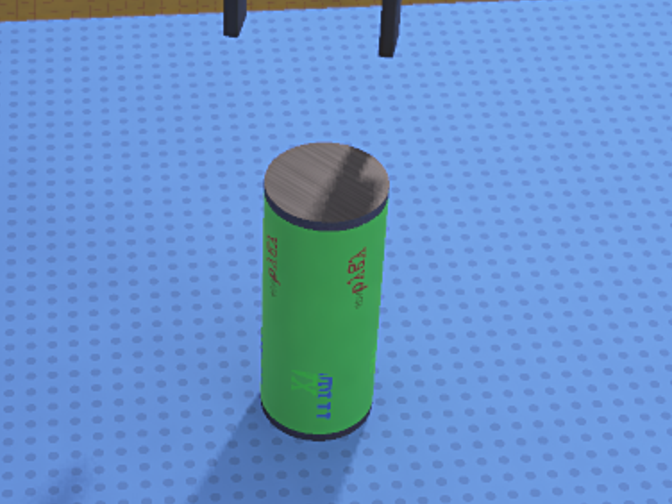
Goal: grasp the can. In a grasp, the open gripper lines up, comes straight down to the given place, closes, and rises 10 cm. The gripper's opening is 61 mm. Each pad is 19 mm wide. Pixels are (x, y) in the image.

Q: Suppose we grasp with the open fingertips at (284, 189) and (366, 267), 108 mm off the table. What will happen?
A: It's held firmly, and lifts cleanly.
